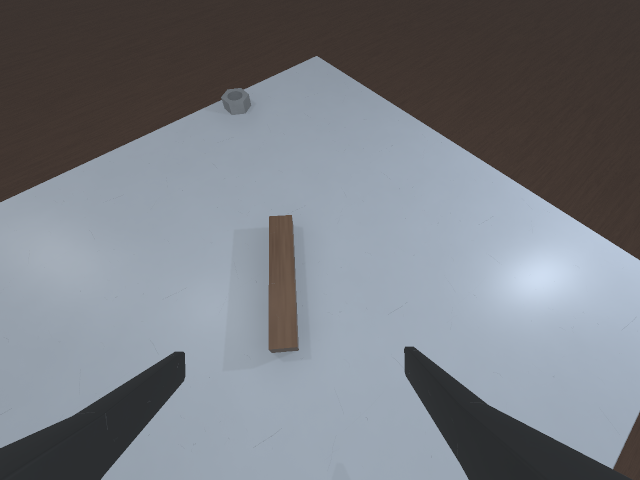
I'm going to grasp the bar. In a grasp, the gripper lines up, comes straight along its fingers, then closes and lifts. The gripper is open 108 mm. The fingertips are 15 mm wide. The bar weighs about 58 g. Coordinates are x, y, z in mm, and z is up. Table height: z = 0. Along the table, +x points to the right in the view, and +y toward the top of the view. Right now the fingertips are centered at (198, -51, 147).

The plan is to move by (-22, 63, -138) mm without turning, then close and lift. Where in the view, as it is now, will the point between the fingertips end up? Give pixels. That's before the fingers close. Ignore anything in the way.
(286, 310)

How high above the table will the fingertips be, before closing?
10 mm

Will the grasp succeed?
Yes.

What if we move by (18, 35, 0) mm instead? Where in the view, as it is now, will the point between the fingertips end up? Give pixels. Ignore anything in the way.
(330, 293)

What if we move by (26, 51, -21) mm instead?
(341, 280)

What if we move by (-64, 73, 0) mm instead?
(198, 234)

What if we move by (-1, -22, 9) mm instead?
(289, 416)
